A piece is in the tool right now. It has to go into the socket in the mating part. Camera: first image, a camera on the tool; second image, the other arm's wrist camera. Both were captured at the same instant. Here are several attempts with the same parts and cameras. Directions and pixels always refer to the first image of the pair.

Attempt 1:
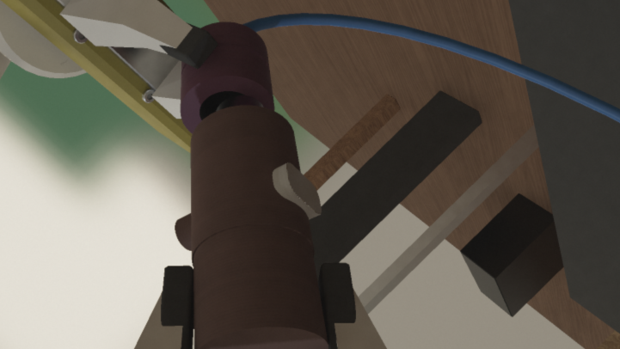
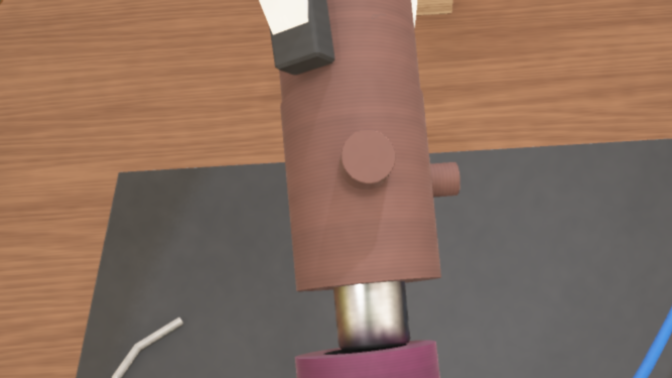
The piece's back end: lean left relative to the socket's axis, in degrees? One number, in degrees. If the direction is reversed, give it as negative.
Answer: -0.7

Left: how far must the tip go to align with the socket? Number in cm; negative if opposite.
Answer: 0.33
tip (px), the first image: [240, 112]

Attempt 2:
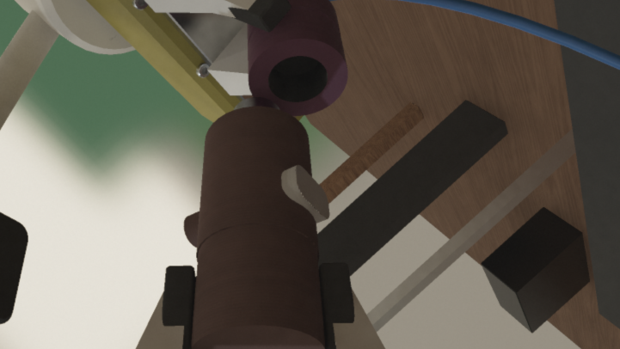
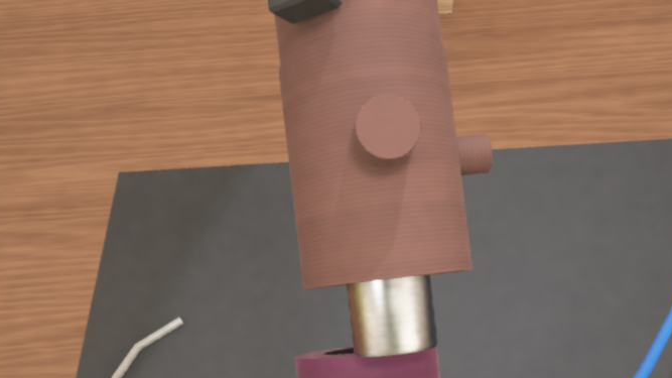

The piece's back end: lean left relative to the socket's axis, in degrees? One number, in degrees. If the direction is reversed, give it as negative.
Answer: 1.1

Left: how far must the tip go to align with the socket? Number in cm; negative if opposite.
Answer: -1.11
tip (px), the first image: [256, 114]

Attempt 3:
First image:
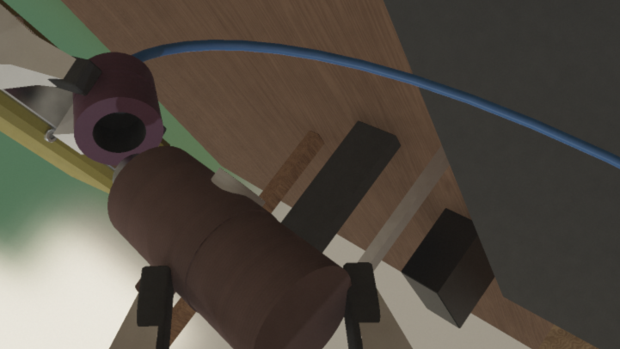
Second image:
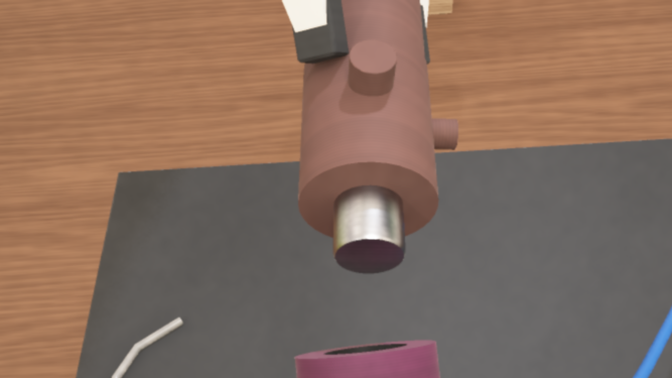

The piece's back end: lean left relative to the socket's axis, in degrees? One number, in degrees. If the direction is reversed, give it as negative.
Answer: -24.8

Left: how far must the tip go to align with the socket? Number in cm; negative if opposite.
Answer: 0.23
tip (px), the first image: [133, 174]

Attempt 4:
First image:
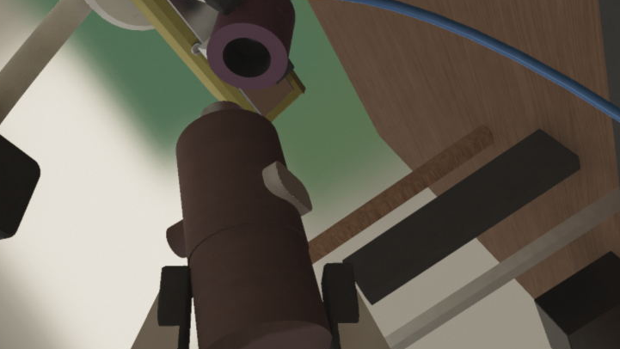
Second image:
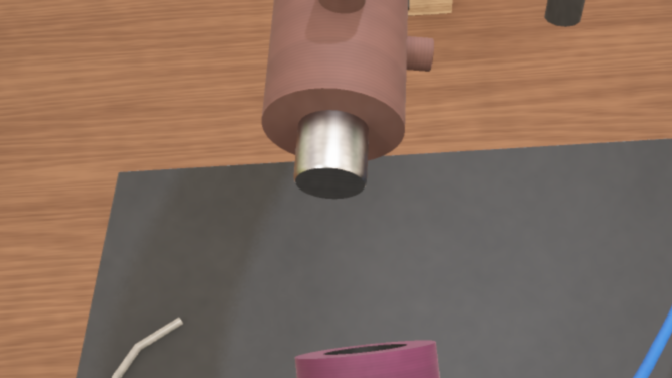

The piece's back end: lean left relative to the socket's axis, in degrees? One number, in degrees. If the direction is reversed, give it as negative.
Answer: -17.6

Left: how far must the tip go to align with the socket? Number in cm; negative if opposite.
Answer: -0.23
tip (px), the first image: [222, 118]
